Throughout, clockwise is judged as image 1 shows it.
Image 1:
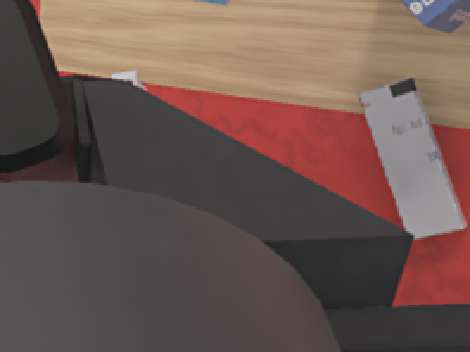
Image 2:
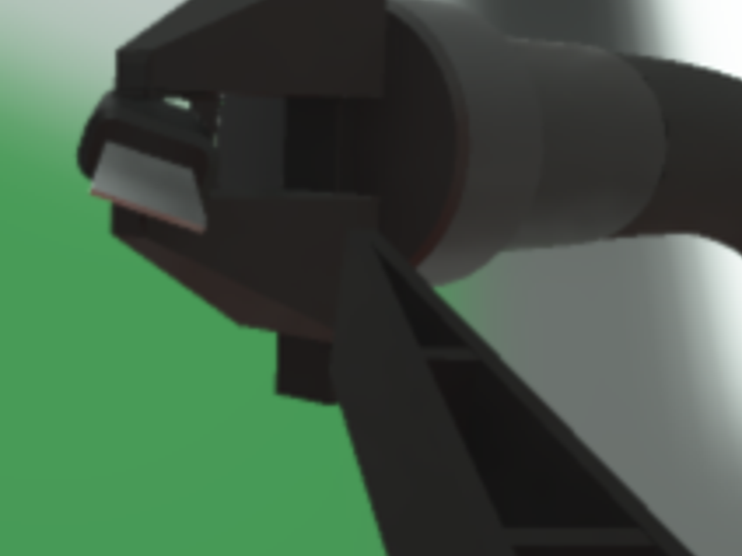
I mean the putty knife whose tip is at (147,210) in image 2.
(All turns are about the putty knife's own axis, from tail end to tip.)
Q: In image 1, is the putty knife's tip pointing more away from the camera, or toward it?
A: Away
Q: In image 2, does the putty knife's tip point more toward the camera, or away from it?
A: Toward
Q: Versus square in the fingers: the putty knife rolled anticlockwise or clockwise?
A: Anticlockwise
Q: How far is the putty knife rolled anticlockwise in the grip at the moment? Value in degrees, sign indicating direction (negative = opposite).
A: 17
